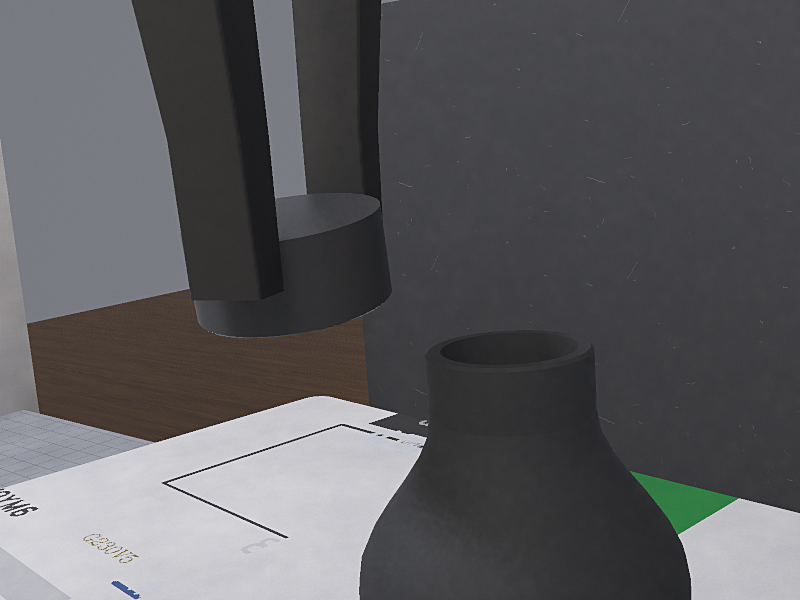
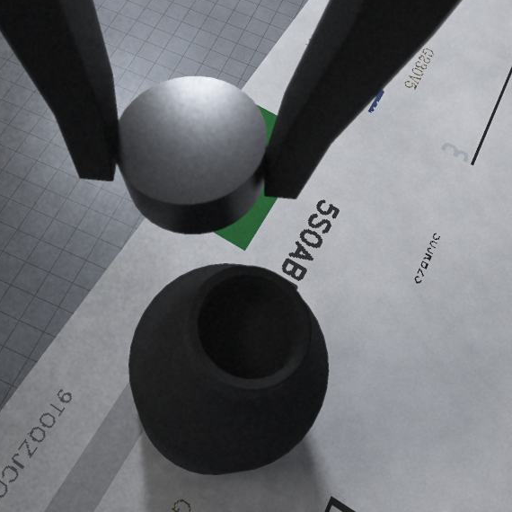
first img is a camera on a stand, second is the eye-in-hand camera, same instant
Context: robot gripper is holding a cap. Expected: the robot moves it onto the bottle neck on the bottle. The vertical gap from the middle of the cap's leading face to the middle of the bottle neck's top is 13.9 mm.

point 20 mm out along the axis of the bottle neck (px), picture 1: (503, 256)
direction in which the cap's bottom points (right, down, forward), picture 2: [0.05, 0.48, 0.87]
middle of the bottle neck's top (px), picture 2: (249, 324)
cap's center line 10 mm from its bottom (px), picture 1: (287, 257)
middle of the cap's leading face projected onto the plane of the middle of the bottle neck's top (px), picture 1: (301, 366)
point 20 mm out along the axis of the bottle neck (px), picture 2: (260, 304)
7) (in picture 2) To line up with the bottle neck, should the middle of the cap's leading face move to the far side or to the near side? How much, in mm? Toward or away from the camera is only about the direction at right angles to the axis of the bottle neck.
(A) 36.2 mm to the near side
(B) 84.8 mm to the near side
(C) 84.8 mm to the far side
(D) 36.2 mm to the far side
A
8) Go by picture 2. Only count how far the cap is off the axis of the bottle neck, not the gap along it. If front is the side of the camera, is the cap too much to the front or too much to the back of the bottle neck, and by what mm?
Too much to the back, 36.2 mm.
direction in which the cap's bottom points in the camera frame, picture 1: [0.13, 0.94, 0.31]
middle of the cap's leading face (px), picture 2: (196, 171)
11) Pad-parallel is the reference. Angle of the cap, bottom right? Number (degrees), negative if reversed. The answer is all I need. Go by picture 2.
8.6
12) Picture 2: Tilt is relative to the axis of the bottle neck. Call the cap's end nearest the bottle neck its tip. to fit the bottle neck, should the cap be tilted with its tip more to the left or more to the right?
left
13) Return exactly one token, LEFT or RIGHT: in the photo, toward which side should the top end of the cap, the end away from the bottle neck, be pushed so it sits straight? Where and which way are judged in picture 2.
RIGHT
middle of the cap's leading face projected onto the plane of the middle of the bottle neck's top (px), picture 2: (193, 193)
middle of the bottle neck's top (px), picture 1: (508, 347)
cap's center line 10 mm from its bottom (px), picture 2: (192, 153)
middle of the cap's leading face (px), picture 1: (295, 302)
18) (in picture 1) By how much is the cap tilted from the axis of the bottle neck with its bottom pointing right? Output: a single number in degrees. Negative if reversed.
3.3
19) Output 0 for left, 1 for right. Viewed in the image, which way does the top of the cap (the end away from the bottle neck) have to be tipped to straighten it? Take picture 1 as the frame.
1
